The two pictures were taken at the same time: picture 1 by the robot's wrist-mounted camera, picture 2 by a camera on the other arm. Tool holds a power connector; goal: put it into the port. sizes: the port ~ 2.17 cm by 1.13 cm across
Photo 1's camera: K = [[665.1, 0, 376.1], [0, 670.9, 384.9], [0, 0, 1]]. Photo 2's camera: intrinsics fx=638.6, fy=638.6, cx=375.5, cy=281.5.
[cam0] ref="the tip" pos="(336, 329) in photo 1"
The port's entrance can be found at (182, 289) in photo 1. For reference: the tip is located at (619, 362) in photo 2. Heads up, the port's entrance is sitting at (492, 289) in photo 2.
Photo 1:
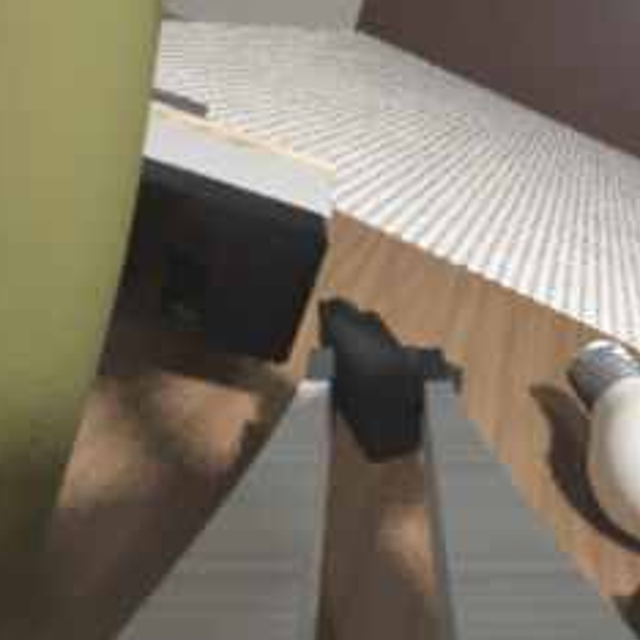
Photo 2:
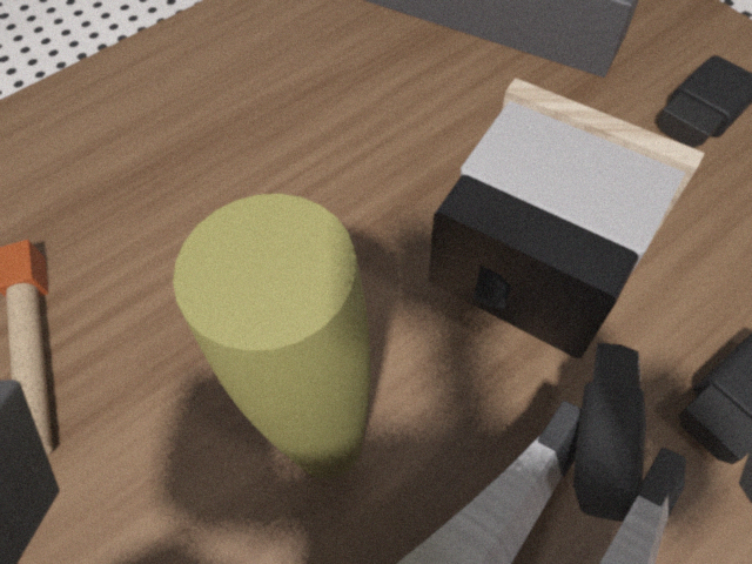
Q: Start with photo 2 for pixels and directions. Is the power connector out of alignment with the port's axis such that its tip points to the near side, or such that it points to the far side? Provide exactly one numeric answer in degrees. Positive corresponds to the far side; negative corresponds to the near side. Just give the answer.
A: +5
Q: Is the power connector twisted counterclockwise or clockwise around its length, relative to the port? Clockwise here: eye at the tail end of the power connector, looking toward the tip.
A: Counterclockwise
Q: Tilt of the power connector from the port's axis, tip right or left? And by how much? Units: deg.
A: 16 deg left
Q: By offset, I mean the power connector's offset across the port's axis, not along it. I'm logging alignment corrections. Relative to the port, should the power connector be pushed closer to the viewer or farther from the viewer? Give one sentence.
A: It should be pushed farther from the viewer.
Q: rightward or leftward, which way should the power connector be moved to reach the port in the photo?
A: leftward
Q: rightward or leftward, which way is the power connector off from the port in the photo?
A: rightward
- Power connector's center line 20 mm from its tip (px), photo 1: (361, 367)
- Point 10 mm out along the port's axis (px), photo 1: (176, 307)
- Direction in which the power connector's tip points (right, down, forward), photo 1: [-0.37, -0.56, 0.74]
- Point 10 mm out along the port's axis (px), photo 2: (477, 313)
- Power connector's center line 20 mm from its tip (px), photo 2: (614, 424)
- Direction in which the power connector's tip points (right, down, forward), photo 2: [0.28, -0.80, 0.53]
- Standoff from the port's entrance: 4 mm
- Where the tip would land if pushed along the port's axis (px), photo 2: (625, 351)
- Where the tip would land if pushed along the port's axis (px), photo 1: (336, 322)
